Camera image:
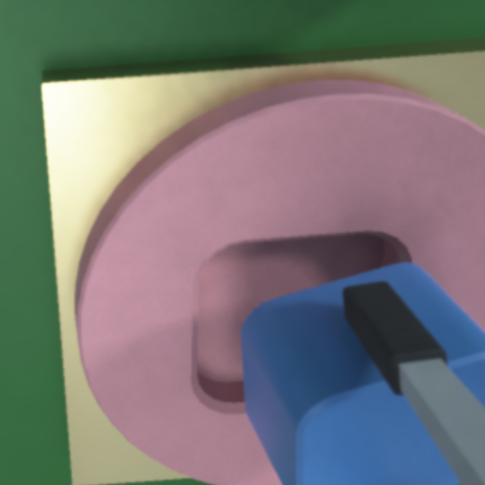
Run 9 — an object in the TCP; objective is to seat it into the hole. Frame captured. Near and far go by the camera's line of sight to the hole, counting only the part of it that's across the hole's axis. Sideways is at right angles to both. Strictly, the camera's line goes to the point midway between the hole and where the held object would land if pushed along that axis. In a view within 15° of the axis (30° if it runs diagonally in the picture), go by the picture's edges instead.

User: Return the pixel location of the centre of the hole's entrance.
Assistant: [298, 328]

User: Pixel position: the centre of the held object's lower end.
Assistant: [330, 345]

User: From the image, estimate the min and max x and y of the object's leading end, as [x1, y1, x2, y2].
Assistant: [241, 255, 423, 425]

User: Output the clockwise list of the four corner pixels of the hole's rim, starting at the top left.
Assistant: [201, 250], [409, 235], [384, 397], [198, 411]

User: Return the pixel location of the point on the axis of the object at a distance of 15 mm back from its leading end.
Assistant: [366, 397]

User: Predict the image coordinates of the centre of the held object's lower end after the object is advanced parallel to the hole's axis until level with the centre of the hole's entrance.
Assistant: [318, 326]

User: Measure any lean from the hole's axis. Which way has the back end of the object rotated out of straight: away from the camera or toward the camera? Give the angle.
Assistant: Away from the camera, 11°

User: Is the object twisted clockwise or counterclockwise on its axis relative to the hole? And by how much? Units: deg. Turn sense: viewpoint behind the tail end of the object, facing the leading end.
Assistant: 8° counterclockwise

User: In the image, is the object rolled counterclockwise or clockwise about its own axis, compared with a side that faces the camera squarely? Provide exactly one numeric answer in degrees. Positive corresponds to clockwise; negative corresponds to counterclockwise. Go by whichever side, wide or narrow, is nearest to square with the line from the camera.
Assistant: 24
